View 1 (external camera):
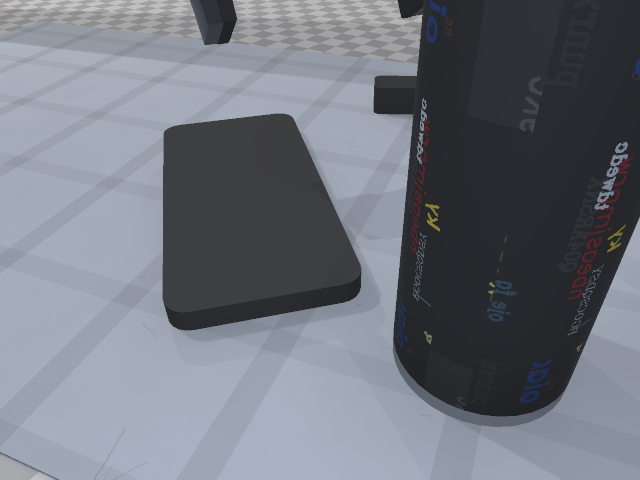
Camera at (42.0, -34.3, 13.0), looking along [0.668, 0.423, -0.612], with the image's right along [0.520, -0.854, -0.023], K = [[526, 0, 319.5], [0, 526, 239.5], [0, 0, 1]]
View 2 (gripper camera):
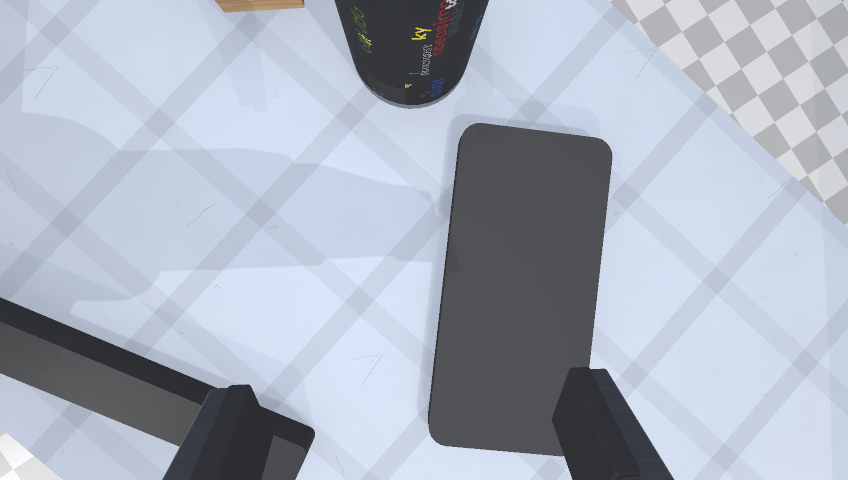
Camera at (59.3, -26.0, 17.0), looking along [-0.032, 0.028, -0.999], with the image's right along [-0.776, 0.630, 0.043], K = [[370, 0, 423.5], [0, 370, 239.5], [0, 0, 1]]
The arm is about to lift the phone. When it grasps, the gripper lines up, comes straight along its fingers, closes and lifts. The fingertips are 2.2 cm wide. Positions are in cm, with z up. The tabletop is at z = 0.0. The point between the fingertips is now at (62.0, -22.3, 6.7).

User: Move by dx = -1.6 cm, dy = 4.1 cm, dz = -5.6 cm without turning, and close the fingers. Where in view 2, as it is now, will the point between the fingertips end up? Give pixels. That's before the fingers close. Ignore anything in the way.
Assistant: (499, 394)

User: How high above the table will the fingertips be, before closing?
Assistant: 1.1 cm

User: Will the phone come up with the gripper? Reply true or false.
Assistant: true
